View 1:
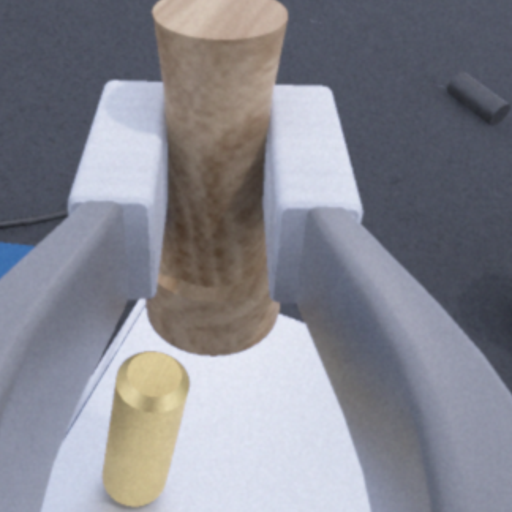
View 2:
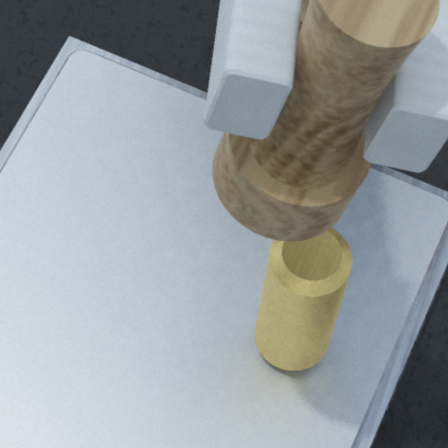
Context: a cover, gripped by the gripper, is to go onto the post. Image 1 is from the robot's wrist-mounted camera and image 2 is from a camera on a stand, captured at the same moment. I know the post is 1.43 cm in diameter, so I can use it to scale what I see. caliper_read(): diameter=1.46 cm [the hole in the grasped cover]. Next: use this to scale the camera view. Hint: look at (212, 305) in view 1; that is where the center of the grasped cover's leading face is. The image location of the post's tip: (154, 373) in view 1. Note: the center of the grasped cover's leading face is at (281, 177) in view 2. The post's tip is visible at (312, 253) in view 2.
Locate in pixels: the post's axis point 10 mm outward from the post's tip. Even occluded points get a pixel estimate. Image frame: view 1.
(161, 338)
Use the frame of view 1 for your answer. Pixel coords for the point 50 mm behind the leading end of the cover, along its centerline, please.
(219, 26)
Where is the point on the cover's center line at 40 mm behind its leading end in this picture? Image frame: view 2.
(352, 41)
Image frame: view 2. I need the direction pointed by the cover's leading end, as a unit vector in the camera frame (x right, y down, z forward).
[-0.22, 0.45, 0.87]
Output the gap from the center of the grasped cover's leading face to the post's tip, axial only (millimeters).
21.7 mm
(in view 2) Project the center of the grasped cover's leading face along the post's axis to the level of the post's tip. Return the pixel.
(270, 239)
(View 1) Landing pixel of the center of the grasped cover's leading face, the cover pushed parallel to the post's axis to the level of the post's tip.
(192, 385)
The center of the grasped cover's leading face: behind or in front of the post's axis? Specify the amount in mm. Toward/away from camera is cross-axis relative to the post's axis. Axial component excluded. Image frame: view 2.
behind, 0.8 mm
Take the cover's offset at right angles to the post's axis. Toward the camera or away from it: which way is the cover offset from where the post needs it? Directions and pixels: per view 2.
Away
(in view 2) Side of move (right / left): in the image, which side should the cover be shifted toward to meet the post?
Right
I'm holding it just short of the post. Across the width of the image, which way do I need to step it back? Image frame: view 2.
To the right.
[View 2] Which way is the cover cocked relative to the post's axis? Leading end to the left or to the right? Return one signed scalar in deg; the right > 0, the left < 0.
-8.9
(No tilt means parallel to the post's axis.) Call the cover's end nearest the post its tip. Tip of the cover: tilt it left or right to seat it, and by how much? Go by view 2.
Right by 8.9°
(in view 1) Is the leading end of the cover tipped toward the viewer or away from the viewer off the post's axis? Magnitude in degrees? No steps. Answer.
away, 1.2°
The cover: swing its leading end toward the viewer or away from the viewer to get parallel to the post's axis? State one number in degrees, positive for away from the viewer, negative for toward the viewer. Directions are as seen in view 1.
-1.2
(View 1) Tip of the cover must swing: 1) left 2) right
1
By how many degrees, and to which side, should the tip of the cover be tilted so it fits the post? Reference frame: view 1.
8.9° to the left
